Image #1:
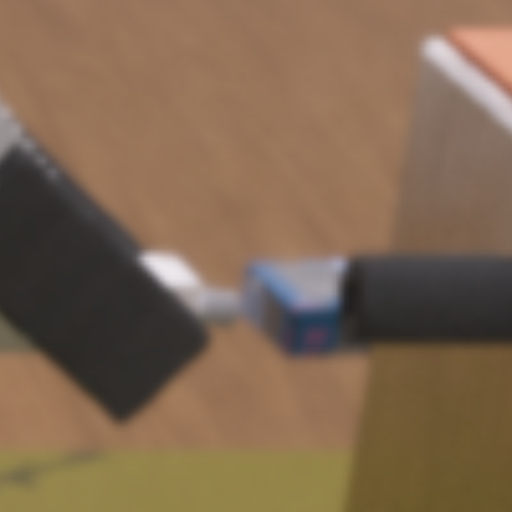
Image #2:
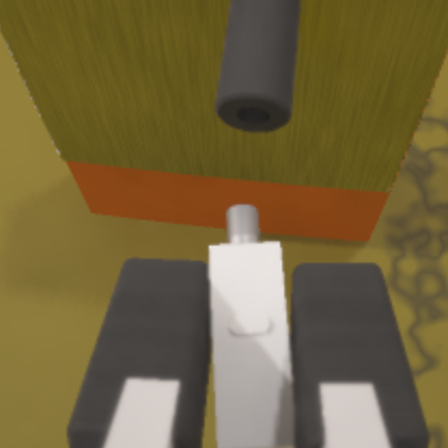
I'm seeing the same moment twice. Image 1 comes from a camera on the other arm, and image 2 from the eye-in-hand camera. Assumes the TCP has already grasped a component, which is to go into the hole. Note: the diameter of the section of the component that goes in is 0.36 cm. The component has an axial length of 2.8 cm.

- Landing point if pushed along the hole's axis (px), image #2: [252, 120]
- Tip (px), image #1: [232, 309]
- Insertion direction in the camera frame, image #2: [0.11, -0.83, 0.55]
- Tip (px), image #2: [242, 211]
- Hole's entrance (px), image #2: [252, 115]
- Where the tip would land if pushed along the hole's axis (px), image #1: [348, 310]
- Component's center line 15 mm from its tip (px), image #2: [249, 335]
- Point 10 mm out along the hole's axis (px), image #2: [243, 190]
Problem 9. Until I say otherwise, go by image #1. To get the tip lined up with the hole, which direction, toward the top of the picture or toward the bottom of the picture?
Up
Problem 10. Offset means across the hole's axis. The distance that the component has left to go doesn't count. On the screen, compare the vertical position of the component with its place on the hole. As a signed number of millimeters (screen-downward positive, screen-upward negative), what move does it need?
-1.1 mm
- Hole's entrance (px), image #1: [349, 299]
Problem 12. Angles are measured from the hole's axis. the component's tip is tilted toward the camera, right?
no
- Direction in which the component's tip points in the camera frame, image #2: [-0.06, -0.78, 0.62]
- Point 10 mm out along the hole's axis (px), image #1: [254, 298]
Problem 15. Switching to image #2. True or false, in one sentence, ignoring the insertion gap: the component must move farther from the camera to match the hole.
False, it must not move farther from the camera.
